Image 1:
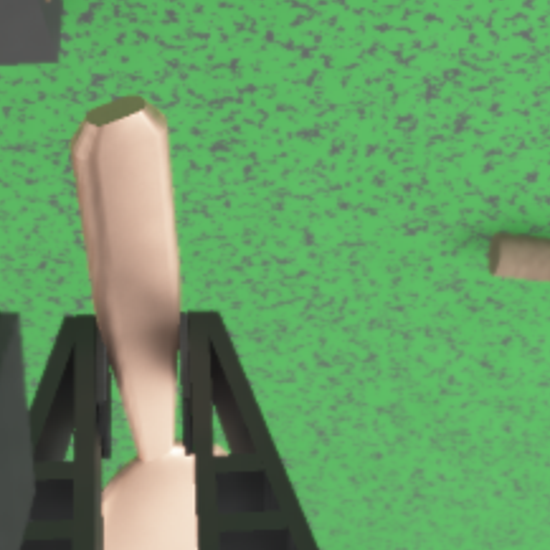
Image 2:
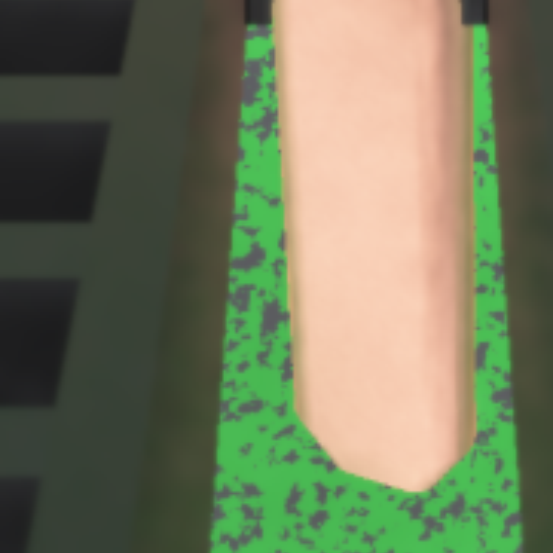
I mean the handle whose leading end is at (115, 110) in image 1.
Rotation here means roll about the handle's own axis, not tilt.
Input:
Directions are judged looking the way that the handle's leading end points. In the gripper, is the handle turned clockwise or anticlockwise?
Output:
Clockwise
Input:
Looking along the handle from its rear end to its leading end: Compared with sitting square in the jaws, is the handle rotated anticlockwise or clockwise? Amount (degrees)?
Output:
24.4° clockwise
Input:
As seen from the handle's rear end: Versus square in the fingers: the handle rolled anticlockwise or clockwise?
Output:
Clockwise
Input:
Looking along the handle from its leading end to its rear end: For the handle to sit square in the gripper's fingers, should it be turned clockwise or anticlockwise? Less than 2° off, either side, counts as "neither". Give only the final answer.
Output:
Clockwise
